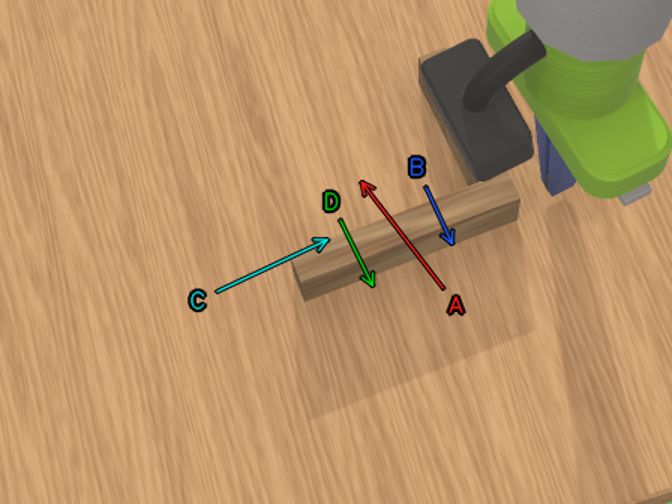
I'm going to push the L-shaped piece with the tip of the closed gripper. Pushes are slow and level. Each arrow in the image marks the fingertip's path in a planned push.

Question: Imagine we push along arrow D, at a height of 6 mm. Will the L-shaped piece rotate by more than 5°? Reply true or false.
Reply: true
